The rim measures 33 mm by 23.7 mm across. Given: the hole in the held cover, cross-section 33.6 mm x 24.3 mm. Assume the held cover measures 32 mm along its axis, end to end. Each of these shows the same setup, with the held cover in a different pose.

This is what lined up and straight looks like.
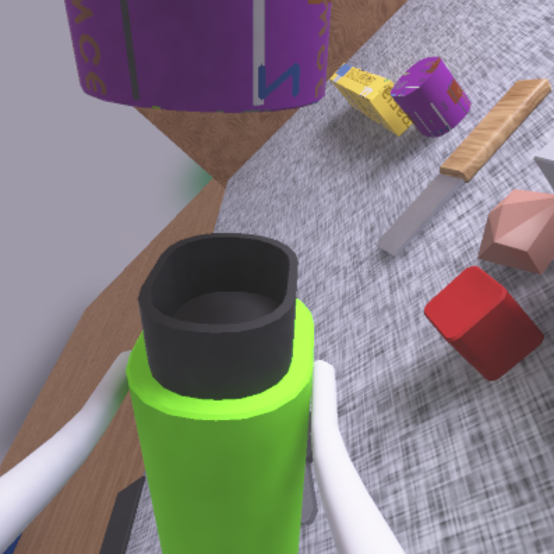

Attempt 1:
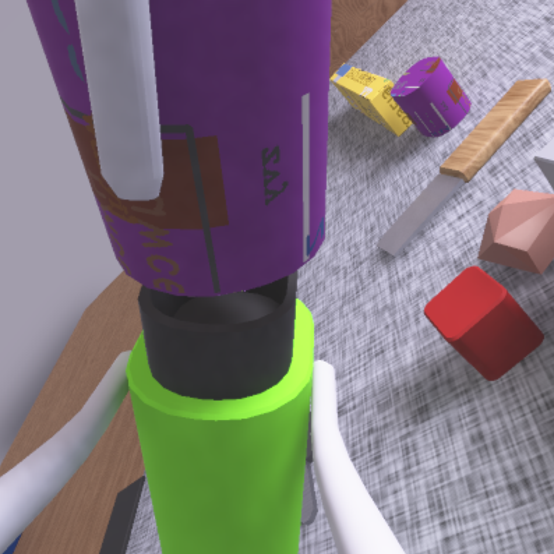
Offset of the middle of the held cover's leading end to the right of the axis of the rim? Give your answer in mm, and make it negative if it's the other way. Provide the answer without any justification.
-1.6
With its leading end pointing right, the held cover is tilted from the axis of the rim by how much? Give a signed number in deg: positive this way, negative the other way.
5
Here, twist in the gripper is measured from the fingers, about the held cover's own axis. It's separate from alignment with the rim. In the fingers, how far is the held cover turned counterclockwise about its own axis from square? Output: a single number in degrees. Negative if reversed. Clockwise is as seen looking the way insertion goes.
26
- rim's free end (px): x=224, y=274
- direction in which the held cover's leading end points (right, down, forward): [0.00, 0.70, 0.71]

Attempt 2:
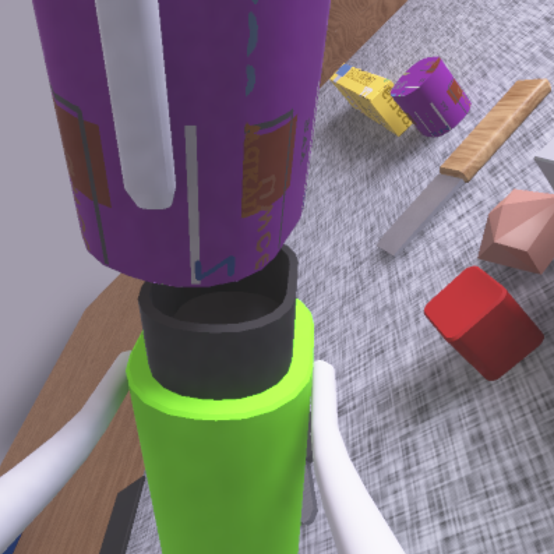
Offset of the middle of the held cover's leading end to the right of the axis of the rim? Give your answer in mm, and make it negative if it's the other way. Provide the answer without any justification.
-2.9
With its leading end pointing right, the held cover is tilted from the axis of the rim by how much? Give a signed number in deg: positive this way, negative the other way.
-3
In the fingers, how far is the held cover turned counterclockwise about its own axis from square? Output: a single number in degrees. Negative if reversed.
-15
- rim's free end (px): x=224, y=274
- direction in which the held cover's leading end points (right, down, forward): [-0.12, 0.74, 0.66]

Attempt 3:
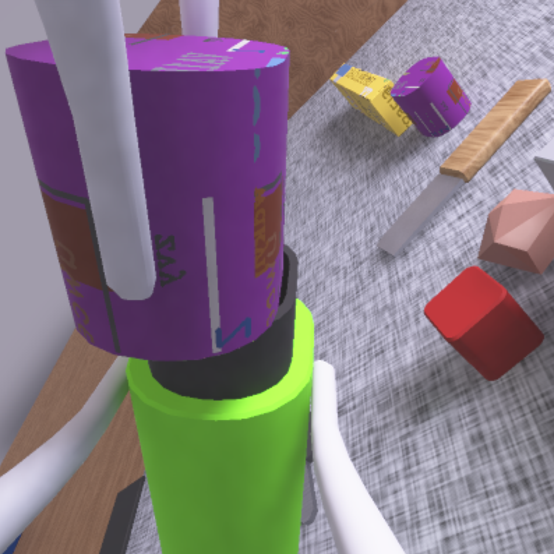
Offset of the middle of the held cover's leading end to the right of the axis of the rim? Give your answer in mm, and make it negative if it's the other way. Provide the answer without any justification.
-5.7
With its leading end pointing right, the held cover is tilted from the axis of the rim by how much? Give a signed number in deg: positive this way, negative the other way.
0
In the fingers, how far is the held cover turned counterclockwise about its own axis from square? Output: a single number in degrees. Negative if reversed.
0
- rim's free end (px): x=224, y=274
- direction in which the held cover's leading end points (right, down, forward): [-0.05, 0.82, 0.57]

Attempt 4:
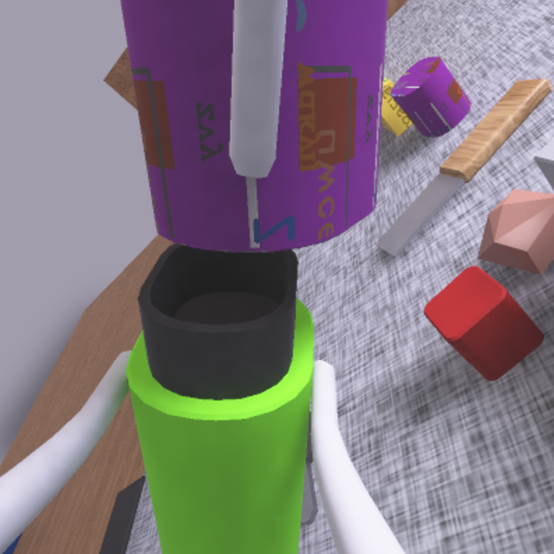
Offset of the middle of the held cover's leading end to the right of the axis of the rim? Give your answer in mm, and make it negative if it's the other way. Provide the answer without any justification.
7.8
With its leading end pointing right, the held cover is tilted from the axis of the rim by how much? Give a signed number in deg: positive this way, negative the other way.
3
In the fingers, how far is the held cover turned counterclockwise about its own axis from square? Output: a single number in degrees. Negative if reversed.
-25
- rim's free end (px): x=224, y=274
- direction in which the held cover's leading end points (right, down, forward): [0.01, 0.88, 0.47]

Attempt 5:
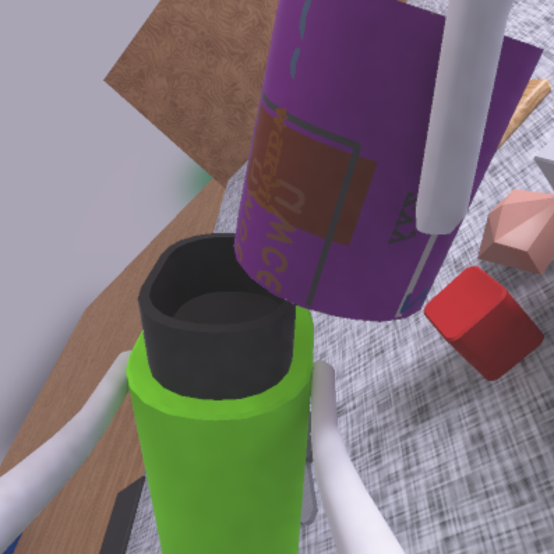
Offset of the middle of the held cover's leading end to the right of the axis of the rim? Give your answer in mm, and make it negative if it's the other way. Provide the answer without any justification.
16.2
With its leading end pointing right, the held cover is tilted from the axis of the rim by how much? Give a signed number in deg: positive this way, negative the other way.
-12
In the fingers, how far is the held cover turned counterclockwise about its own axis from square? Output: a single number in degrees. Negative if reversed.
-13
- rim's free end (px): x=224, y=274
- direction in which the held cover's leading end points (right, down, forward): [-0.25, 0.79, 0.56]

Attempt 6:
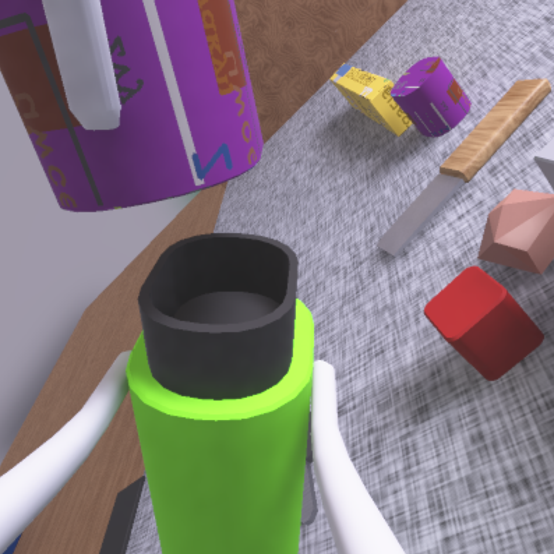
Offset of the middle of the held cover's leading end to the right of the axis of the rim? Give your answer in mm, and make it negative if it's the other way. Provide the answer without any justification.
-7.0
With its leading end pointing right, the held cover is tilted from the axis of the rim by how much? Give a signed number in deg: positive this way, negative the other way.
12
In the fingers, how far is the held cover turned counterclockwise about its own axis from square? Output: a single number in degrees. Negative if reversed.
0
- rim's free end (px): x=224, y=274
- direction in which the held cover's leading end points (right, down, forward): [0.17, 0.85, 0.50]

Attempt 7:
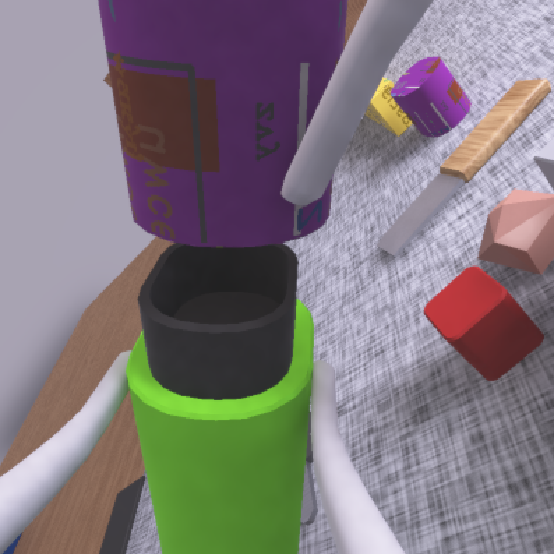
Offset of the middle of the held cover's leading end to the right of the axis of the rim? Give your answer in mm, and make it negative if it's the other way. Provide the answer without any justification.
1.4
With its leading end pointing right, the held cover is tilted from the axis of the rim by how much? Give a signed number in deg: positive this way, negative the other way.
0
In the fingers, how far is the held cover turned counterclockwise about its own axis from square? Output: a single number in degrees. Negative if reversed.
-20
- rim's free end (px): x=224, y=274
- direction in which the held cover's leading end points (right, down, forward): [-0.05, 0.82, 0.57]
